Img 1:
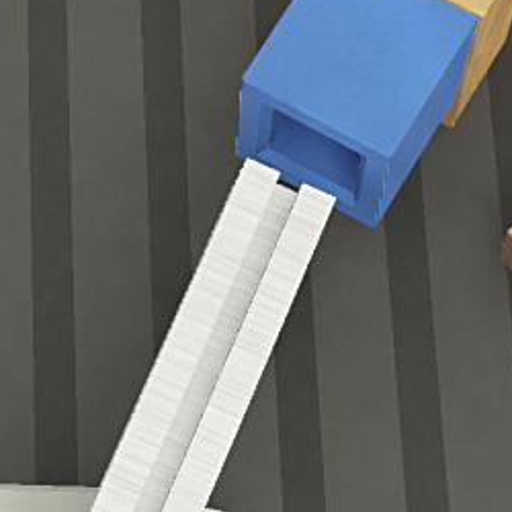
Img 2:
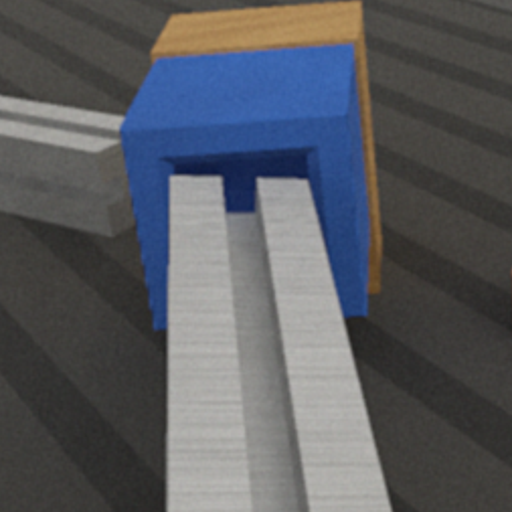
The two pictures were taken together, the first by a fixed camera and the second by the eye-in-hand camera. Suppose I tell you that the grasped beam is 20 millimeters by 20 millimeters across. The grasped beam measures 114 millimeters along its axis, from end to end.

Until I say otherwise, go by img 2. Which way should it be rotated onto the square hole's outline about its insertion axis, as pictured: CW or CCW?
CCW
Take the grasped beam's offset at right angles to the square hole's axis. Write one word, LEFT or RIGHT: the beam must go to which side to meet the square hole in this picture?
RIGHT
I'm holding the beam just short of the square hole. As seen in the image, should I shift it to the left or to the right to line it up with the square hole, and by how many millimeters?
To the right, 1.0 mm
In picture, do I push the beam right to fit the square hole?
Yes
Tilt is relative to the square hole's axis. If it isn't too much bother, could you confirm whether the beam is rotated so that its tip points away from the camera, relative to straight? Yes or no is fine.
Yes
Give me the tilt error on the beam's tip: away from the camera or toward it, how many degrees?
Away from the camera, 2°
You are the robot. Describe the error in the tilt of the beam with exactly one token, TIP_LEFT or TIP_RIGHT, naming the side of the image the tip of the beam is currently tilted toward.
TIP_LEFT
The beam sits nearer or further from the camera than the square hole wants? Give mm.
Nearer, 2.9 mm.
